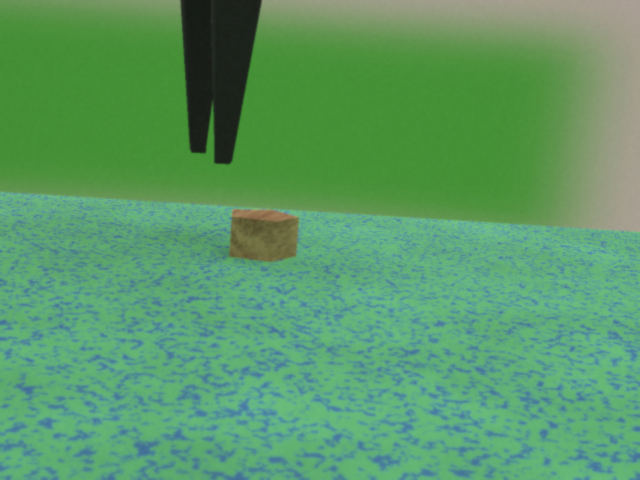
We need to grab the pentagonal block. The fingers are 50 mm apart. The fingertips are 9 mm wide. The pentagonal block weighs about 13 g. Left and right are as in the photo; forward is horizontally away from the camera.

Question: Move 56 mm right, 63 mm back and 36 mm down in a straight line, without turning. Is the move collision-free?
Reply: No.
